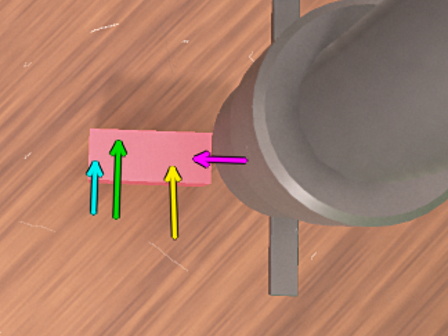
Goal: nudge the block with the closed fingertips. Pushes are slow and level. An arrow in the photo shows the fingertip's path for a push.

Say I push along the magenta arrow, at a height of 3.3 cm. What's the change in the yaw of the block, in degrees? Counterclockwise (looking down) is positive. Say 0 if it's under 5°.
0

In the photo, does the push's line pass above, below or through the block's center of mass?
Through it

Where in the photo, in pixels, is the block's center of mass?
(147, 159)

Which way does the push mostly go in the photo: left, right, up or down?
left
